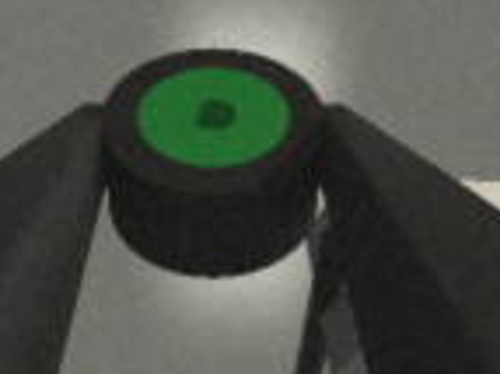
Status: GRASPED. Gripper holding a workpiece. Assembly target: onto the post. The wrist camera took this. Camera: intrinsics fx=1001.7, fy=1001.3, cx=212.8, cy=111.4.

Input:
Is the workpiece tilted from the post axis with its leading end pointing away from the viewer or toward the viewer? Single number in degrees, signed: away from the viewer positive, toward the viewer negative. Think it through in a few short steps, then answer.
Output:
Leading end at (213, 202)
10 mm back along its center line: (213, 155)
If it were straight, that would be at (214, 167)
The difference has a component of 12.0 px away from the viewer
At about 5.52 px/mm, that's 12.0 / 5.52 = 2.2 mm
Its rear end leans asin(2.2 / 10) = 13° that way, so its leading end points toward the viewer
=> -13

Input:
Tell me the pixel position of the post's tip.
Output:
(338, 237)

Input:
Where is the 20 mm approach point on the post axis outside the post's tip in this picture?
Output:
(353, 170)

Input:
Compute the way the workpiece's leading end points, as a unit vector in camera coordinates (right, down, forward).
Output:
[0.00, 0.76, 0.64]

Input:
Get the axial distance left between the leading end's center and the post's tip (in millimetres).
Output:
9.8 mm
